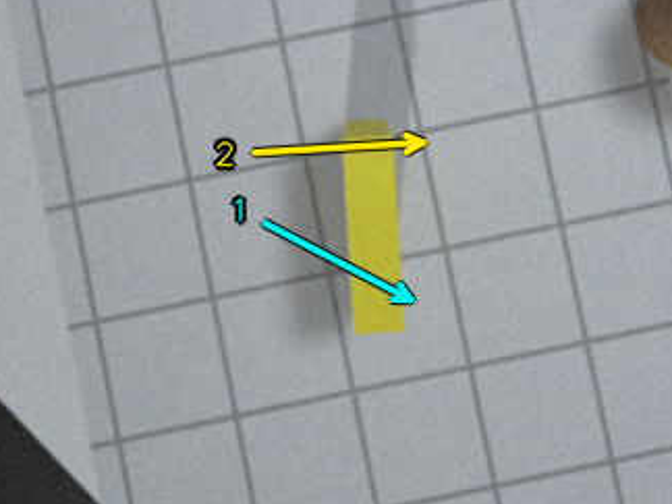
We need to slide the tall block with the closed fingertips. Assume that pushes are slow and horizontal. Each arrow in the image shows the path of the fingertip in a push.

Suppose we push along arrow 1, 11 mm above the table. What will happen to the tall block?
It slides, and turns counterclockwise by about 35° (seen from above).
